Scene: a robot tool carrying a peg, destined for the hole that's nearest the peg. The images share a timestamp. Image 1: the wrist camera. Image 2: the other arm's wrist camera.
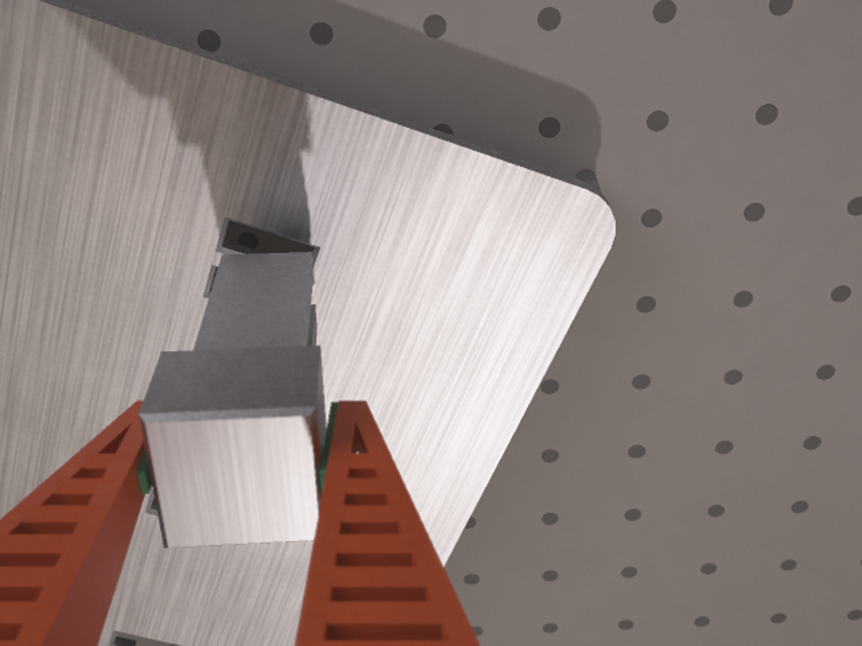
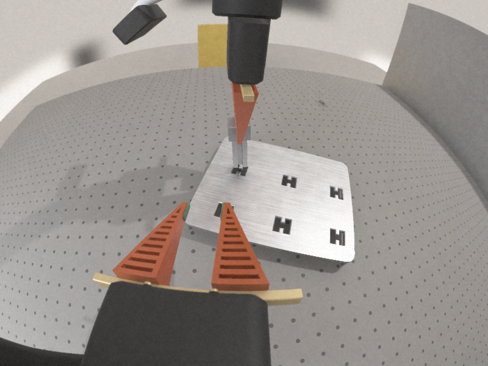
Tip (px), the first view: (270, 292)
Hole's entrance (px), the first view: (260, 272)
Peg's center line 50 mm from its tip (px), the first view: (246, 429)
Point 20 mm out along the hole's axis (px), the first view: (245, 321)
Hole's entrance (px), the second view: (239, 169)
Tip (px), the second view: (239, 162)
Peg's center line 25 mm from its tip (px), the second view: (239, 148)
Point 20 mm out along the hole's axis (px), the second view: (240, 158)
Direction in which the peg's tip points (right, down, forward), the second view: [0.01, 0.69, 0.73]
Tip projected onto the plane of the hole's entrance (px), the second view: (239, 167)
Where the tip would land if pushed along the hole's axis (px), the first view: (276, 272)
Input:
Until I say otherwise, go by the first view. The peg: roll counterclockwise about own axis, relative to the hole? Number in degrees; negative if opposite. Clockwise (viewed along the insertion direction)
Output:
20.1
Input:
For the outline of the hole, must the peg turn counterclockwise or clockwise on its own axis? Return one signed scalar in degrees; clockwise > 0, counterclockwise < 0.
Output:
20.1
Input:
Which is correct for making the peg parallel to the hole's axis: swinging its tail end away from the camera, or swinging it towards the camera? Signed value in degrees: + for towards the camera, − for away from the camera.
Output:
-5.1
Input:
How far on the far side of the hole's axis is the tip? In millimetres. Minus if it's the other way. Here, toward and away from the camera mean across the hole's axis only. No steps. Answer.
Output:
-1
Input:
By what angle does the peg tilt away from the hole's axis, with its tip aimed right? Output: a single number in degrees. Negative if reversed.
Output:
-2.7
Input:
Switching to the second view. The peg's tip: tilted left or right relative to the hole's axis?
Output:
Right
